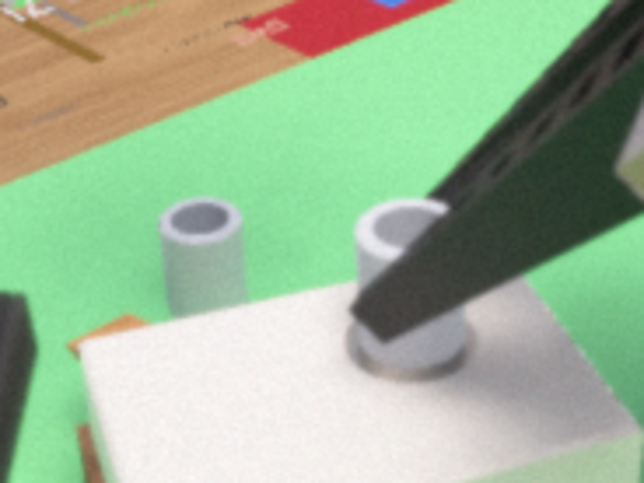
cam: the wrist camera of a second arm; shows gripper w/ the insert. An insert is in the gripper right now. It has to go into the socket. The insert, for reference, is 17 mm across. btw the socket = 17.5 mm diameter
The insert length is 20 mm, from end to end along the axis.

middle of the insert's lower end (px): (411, 334)
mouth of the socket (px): (411, 340)
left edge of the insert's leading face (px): (358, 334)
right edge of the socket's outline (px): (465, 339)
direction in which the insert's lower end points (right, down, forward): [0.01, 0.85, 0.53]
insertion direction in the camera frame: [0.01, 0.85, 0.53]
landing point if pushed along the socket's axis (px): (411, 340)
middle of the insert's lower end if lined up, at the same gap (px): (410, 333)
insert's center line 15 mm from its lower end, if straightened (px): (411, 256)
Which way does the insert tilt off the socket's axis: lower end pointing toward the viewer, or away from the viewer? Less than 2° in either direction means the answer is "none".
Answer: none
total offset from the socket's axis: 0.0002 m
